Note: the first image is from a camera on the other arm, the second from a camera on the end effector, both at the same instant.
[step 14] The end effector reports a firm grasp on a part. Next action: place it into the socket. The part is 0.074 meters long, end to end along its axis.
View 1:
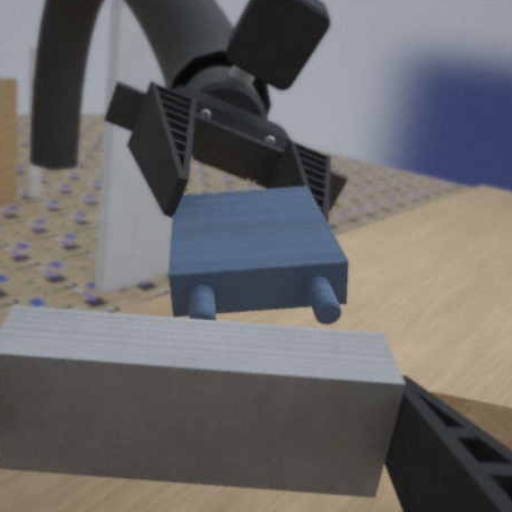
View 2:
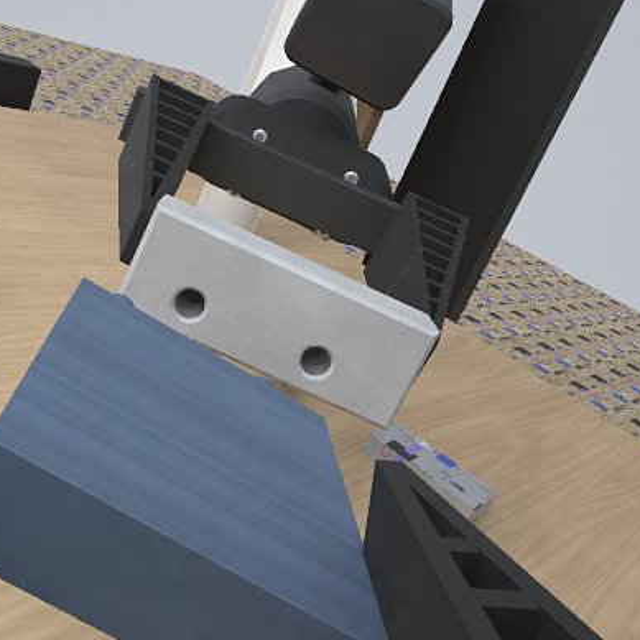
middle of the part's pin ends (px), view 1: [265, 319]
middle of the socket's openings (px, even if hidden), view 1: [209, 391]
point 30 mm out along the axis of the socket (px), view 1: [214, 312]
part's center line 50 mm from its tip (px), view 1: [247, 235]
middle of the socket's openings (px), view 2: [252, 333]
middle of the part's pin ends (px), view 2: [188, 350]
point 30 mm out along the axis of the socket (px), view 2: [249, 381]
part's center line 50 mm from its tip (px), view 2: [176, 482]
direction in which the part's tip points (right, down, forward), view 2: [-0.01, -0.22, 0.98]
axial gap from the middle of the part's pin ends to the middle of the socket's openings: 29 mm
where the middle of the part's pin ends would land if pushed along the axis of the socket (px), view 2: [201, 310]
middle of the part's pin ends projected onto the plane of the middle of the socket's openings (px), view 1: [273, 396]

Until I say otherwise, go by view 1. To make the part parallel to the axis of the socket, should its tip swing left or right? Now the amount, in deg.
left, 4.1°

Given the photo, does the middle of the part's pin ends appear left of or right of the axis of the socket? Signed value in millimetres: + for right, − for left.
13

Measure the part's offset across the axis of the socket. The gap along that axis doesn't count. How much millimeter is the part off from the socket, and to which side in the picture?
13 mm to the right

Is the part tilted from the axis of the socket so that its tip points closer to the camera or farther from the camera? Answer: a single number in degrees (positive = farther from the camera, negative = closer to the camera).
0.6

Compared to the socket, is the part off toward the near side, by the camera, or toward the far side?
Toward the far side, 1 mm.

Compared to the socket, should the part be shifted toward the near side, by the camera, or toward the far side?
Toward the near side, 1 mm.

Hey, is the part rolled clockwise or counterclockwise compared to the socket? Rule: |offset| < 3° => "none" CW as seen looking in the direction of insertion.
clockwise

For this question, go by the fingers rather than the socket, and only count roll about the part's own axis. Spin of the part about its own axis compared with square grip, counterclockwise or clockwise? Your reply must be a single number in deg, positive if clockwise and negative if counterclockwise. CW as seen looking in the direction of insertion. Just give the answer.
26.7

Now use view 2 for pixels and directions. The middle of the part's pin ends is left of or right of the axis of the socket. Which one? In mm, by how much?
left, 13 mm
